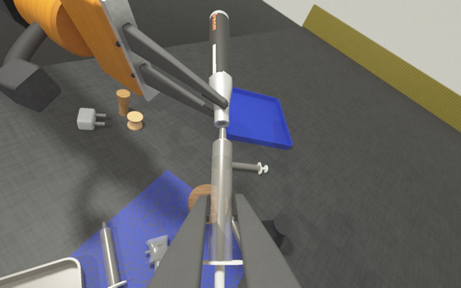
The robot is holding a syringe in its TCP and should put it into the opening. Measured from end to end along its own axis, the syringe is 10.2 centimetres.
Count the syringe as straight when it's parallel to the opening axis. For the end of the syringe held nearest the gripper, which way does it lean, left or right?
left
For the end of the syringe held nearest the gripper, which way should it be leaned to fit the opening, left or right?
right
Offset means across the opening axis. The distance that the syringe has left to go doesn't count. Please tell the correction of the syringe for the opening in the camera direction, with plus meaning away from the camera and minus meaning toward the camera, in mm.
+3.0 mm
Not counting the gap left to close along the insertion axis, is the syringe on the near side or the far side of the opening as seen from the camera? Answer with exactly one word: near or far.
near
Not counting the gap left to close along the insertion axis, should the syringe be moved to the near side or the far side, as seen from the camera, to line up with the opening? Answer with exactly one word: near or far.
far
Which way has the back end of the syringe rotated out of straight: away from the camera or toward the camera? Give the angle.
Away from the camera, 3°
